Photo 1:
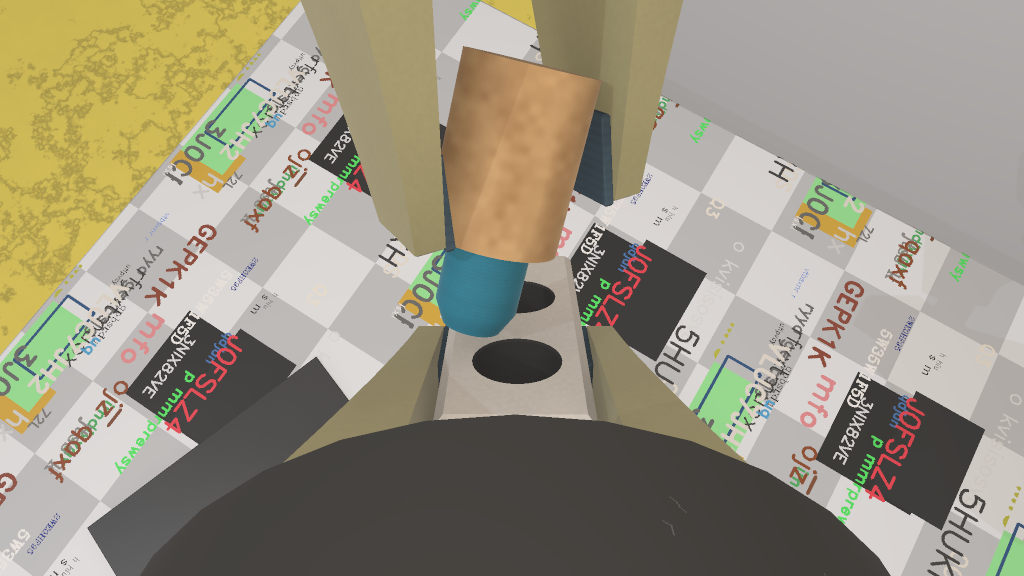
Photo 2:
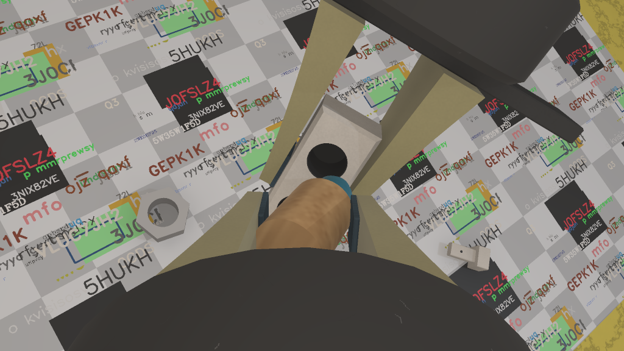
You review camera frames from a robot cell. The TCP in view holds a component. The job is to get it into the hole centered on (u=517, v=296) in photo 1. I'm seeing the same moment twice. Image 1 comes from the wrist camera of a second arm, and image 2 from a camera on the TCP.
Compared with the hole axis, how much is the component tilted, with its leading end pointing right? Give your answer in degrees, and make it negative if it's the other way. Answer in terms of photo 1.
-14
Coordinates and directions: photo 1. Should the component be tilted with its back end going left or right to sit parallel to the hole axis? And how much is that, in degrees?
Left, 14°
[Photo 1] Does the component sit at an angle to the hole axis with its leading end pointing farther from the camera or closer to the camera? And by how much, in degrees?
Closer, 7°
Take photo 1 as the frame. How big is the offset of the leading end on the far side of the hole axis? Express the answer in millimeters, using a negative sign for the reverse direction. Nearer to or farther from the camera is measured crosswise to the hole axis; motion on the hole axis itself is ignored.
-18
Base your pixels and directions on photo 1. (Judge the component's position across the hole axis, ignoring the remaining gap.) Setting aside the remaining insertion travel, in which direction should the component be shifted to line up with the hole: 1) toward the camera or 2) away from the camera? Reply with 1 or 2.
2
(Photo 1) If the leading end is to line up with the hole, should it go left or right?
Right
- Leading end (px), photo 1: (471, 324)
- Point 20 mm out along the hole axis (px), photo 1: (517, 192)
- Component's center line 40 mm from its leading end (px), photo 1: (530, 74)
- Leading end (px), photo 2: (337, 189)
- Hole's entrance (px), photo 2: (295, 212)
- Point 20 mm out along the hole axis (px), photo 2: (286, 242)
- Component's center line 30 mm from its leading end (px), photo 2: (303, 231)
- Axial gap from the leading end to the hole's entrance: 3 mm
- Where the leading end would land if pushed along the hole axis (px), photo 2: (337, 184)
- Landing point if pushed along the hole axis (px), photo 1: (471, 343)
